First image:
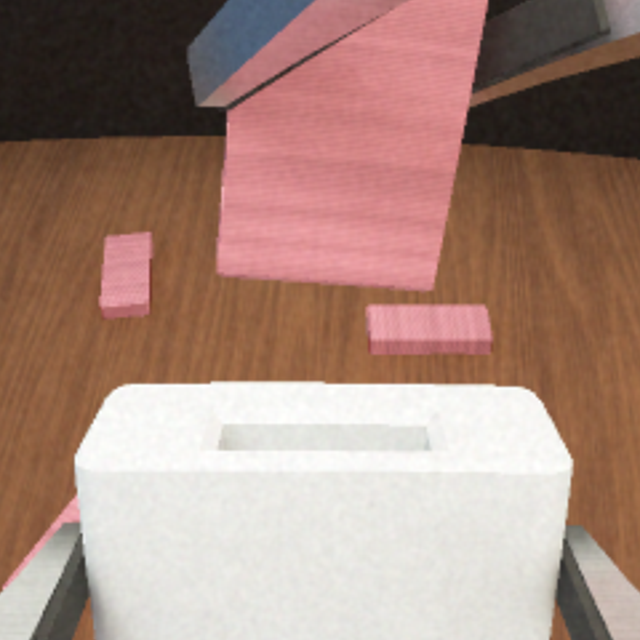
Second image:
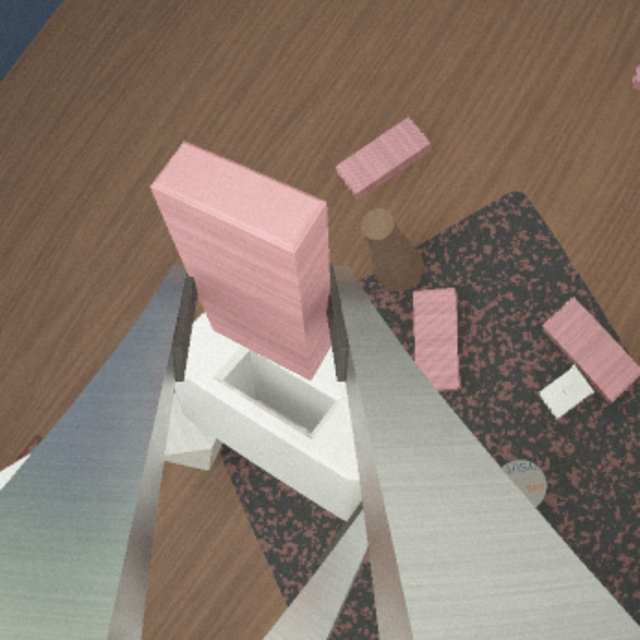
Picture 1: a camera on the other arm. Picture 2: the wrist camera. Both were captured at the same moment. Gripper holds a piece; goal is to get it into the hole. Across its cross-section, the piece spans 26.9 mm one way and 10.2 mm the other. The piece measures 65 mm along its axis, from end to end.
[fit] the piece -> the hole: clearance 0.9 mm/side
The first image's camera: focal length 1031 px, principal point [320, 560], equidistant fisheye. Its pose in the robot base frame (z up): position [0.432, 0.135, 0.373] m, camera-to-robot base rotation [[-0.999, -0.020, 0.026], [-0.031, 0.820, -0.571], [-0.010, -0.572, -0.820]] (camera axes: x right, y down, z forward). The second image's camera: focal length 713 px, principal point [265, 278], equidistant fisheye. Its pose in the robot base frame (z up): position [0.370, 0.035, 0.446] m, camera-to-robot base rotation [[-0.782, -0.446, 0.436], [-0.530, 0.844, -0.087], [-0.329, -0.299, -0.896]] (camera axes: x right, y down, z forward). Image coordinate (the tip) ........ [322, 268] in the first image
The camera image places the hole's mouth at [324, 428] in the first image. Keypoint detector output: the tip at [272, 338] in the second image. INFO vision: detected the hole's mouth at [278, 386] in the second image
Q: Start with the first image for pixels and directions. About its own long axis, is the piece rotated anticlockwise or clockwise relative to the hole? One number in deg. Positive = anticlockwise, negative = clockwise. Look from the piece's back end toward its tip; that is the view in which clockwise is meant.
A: 5
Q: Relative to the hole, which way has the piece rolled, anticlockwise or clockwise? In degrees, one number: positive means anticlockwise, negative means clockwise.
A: 5
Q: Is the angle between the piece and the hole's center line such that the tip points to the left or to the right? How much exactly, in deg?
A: Left, 7°
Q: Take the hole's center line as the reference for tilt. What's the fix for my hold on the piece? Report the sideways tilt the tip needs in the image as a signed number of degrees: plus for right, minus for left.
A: 7°
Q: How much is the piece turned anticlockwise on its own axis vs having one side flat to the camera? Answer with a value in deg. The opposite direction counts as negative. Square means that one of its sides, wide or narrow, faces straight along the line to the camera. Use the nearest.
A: 8
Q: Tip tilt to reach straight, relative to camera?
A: 12° toward the camera.
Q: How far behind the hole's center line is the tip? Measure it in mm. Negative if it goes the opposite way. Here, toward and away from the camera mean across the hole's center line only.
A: -0.2
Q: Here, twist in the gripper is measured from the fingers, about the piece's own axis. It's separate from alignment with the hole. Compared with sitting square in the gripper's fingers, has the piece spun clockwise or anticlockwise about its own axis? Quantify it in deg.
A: Clockwise, 30°
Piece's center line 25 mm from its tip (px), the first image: [347, 82]
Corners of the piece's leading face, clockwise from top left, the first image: [223, 248], [413, 262], [423, 291], [223, 277]
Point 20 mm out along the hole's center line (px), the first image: [325, 285]
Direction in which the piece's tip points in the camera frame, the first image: [-0.12, 0.74, 0.66]
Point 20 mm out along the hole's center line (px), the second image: [274, 344]
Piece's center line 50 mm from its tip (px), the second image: [246, 236]
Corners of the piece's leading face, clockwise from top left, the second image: [236, 301], [327, 347], [309, 377], [218, 330]
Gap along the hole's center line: 22.2 mm
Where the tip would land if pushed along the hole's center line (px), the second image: [277, 386]
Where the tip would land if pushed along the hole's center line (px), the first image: [321, 428]
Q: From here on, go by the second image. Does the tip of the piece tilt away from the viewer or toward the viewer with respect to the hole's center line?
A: Away
